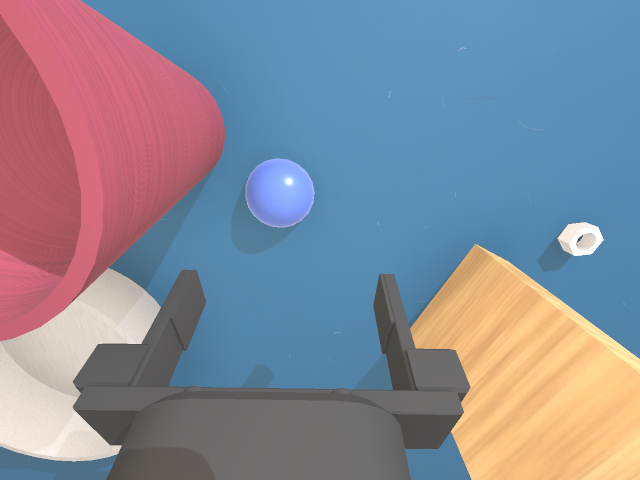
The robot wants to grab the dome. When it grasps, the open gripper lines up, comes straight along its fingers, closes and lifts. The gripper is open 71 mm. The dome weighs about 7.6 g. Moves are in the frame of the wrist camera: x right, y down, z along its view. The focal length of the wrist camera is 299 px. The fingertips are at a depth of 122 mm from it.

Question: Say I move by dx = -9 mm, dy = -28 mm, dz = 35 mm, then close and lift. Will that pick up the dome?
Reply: No.

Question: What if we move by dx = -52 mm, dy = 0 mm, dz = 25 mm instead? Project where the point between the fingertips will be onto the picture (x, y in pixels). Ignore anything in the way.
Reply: (188, 279)
